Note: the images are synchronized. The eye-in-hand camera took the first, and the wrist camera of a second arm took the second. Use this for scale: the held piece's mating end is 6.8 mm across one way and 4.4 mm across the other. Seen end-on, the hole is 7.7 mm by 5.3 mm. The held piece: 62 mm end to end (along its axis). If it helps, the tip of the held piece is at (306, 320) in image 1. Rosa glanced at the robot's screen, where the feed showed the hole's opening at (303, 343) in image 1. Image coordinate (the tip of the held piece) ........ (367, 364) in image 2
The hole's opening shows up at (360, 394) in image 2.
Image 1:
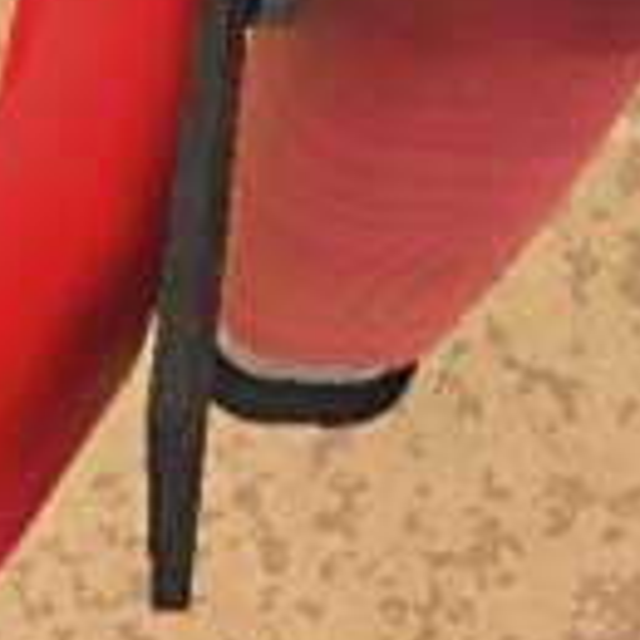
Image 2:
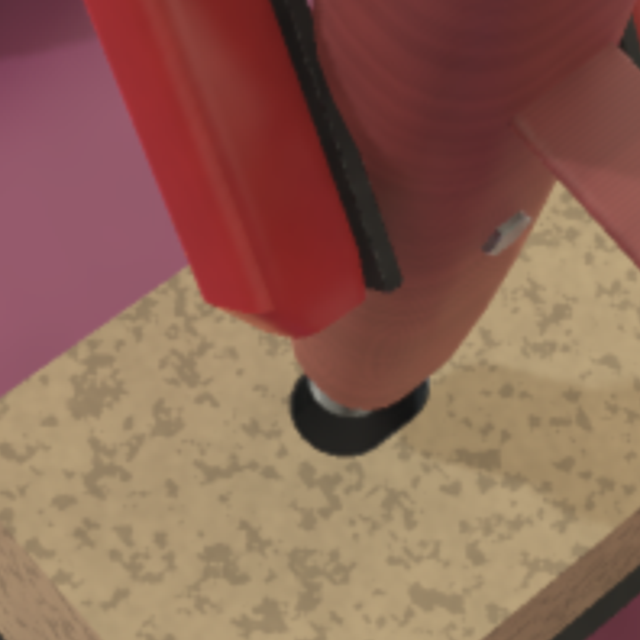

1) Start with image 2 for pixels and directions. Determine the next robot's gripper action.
Swing the held piece's back end 7 deg away from the camera, pivoting on its tip. Then guide it straight in.
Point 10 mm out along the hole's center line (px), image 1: (328, 253)
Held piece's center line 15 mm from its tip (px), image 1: (391, 148)
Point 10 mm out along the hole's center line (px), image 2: (385, 306)
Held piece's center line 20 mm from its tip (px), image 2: (413, 205)
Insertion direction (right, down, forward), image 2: [-0.13, 0.36, 0.92]
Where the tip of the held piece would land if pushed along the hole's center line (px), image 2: (360, 390)
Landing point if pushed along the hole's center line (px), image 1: (298, 347)
